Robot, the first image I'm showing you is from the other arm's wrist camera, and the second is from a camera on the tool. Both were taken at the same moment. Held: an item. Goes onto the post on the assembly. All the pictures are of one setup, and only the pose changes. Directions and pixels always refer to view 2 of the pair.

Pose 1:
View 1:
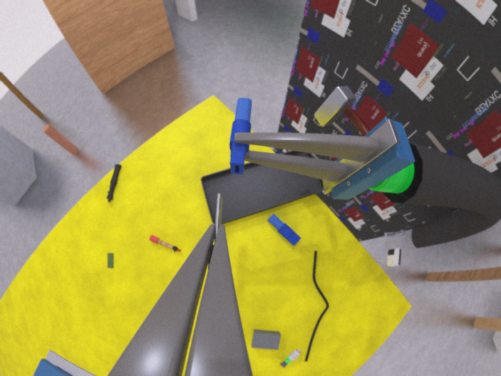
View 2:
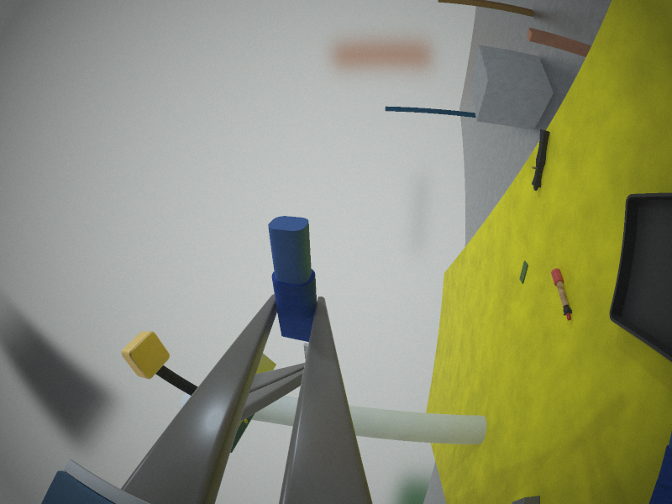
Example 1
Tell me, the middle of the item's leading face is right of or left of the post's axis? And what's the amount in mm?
left, 6.8 mm
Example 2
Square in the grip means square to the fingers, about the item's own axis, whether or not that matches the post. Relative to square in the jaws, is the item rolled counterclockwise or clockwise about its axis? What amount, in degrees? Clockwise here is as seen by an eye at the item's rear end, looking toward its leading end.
clockwise, 10°
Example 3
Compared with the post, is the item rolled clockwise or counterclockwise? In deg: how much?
counterclockwise, 3°
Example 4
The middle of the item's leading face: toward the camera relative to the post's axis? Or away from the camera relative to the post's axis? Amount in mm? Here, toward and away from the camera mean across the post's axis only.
toward, 10.1 mm
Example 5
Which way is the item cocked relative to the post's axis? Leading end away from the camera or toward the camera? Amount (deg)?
away, 3°
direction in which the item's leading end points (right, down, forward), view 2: [0.00, 0.85, 0.52]

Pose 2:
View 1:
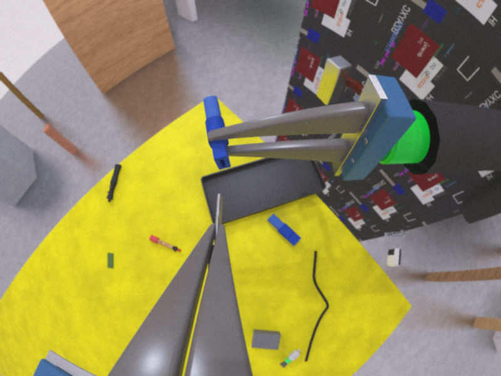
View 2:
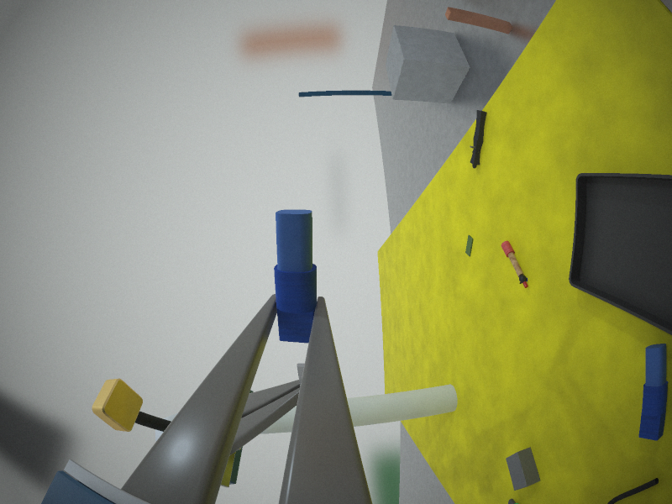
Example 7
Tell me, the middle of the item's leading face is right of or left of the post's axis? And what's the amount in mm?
left, 2.8 mm
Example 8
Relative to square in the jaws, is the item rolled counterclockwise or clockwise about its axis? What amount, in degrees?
0°
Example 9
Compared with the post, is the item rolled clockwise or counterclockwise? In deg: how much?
clockwise, 4°
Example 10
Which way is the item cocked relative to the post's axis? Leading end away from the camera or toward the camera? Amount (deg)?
toward, 14°
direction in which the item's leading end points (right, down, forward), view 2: [-0.02, 0.96, 0.29]
